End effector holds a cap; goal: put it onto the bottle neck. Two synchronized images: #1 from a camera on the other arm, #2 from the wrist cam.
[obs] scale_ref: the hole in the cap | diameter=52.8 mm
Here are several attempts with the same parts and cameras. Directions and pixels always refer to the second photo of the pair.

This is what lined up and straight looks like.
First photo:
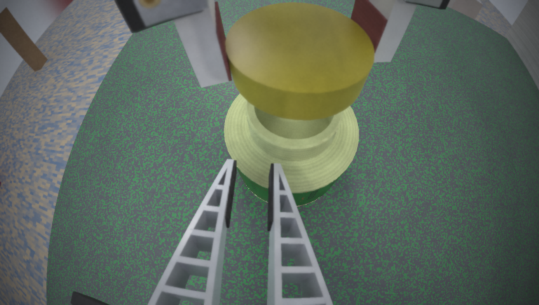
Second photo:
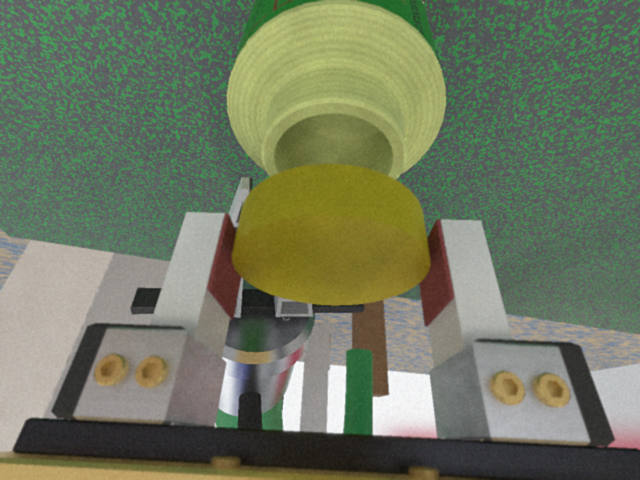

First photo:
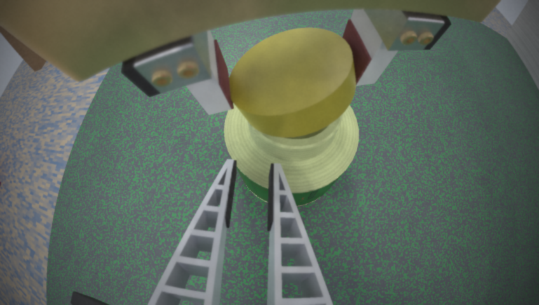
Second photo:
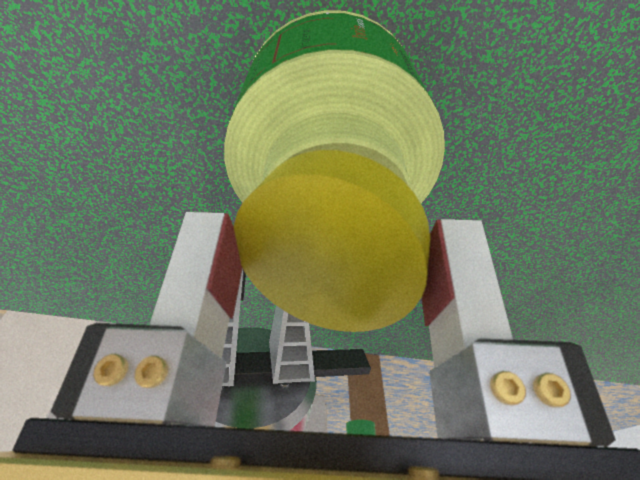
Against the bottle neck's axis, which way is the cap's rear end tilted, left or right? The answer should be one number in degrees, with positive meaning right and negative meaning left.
-17
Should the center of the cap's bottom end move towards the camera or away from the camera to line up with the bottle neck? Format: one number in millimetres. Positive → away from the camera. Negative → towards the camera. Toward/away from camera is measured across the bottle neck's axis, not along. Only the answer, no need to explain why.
0.0
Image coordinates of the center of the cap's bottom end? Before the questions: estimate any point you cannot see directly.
[337, 234]
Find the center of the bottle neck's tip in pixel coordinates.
[335, 207]
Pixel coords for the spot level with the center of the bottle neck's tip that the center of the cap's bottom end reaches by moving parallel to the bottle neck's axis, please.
[335, 207]
